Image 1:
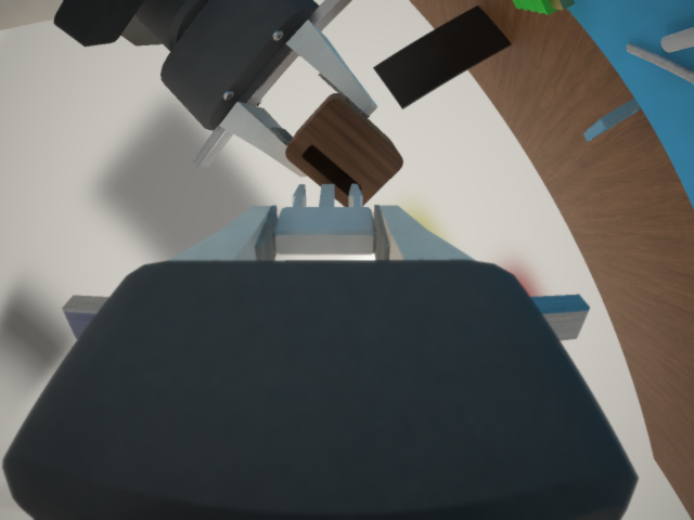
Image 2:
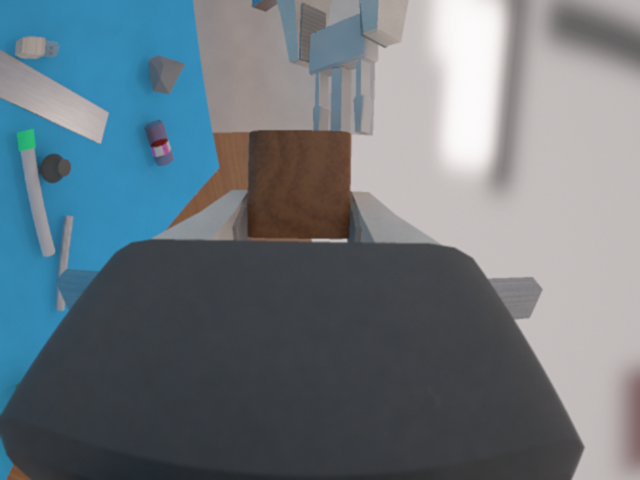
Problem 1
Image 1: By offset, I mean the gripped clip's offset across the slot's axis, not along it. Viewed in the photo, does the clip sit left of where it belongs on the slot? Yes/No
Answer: Yes
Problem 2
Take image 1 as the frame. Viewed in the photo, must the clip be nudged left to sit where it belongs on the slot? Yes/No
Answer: No
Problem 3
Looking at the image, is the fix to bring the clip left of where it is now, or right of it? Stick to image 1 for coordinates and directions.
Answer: The fix is to bring it right.
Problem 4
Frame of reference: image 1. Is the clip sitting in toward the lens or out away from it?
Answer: out
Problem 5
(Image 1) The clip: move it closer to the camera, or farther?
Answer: Closer
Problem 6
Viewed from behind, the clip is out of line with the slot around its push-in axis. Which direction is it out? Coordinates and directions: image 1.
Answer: Counterclockwise
